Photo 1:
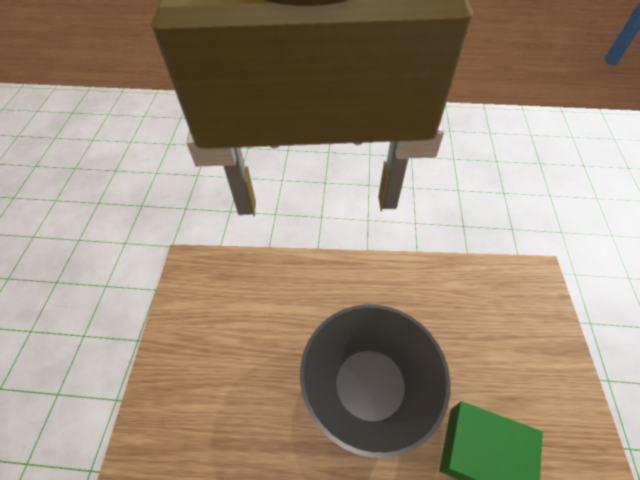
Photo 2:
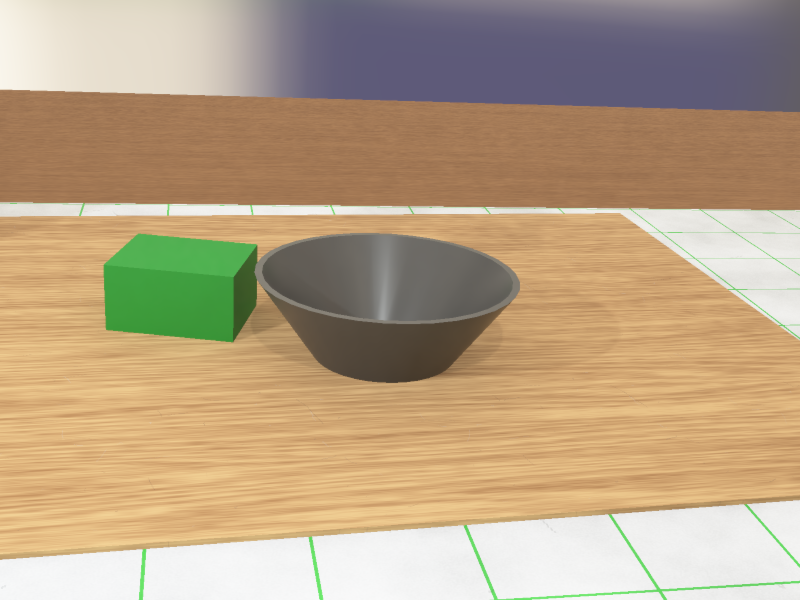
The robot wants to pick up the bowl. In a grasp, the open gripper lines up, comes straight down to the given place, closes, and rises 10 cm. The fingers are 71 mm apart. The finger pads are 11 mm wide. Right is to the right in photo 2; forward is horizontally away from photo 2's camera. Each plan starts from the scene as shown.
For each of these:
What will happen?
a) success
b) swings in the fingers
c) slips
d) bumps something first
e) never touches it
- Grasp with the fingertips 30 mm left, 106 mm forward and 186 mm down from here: d
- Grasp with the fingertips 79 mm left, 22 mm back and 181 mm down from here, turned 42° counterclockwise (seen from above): b
